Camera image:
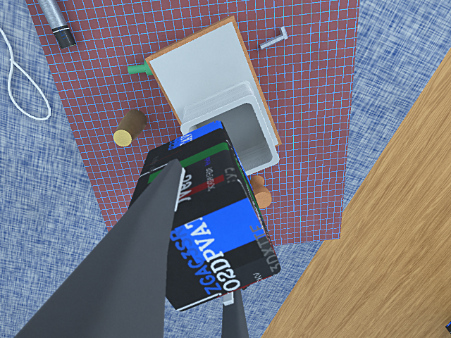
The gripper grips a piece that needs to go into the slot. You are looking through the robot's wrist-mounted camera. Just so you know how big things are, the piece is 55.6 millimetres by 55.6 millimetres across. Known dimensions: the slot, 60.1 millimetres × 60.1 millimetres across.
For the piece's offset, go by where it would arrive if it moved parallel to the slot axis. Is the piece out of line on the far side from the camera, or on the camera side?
On the camera side, 6 mm.

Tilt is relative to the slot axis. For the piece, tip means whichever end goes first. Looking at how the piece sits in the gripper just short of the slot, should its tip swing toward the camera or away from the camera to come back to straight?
Its tip should swing 2° toward the camera.

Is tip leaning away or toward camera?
away

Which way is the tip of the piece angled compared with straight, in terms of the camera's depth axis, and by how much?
Away from the camera, 2°

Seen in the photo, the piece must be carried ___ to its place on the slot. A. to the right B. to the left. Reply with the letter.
A

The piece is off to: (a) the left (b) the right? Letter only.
a

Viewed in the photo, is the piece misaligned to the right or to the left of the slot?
Left

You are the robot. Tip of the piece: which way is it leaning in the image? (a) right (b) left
b

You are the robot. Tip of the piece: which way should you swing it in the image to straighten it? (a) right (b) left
a

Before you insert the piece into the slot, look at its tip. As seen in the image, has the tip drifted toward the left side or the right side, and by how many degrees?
The left side, 3 degrees
